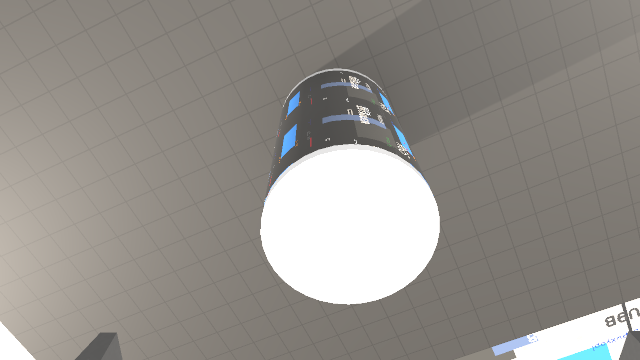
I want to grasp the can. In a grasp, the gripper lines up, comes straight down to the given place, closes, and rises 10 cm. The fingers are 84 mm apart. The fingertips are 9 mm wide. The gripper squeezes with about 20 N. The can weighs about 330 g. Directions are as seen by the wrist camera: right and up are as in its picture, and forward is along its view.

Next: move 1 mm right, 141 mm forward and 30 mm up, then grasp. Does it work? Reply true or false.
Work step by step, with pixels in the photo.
Open fingertips: (246, 177) and (435, 177)
Their height above the table: 78 mm
Way in: clear.
The fingers overlap it by 44 mm from their tips.
Width at the pads: 65 mm
Once gripped, the pads press on it head-on.
Weight: about 330 g
Center of mass: (341, 166), 2 mm horizontally from the middle of where it's gripped
The pads can hold that.
Answer: true

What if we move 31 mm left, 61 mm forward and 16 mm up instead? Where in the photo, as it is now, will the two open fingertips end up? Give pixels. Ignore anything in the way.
(96, 223) and (388, 222)
